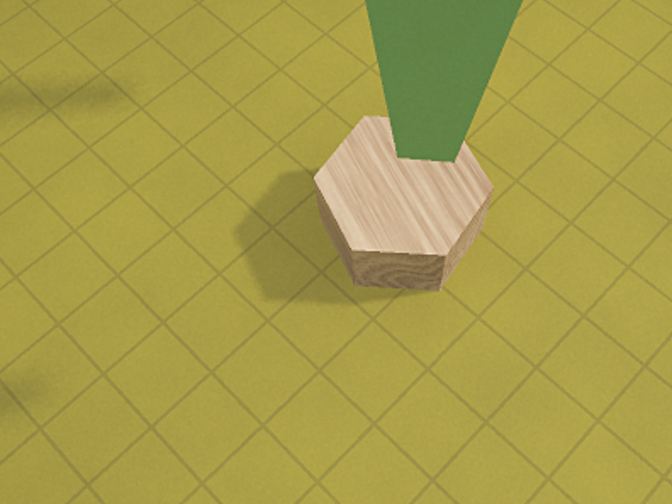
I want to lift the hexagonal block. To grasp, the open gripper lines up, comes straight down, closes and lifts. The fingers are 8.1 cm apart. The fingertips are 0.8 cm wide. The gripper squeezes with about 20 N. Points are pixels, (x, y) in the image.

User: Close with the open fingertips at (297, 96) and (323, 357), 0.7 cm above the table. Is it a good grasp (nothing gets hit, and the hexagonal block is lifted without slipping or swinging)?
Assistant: No
